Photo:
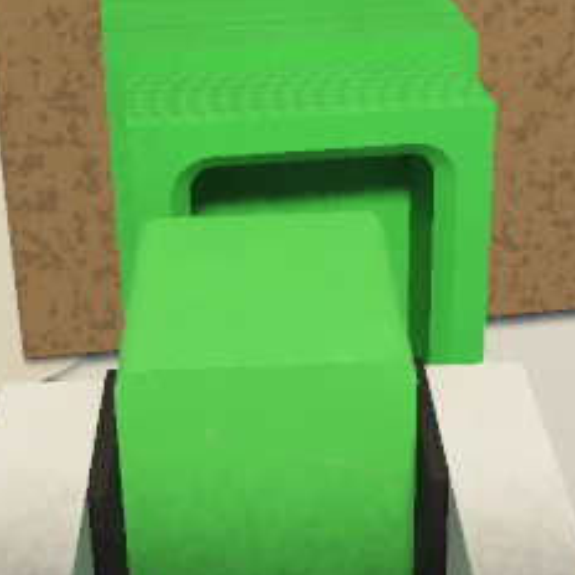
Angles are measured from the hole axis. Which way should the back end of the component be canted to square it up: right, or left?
It should be canted right.

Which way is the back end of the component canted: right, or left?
It's canted left.

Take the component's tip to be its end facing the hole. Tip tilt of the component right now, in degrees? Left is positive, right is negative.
-5°

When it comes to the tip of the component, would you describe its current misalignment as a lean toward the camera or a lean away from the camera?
Away

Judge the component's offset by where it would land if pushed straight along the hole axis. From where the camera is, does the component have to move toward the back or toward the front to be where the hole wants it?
front

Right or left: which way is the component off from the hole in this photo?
It's off to the left.

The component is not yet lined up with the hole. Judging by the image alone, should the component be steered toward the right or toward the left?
Toward the right

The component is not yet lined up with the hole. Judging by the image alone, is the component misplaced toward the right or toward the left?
Toward the left
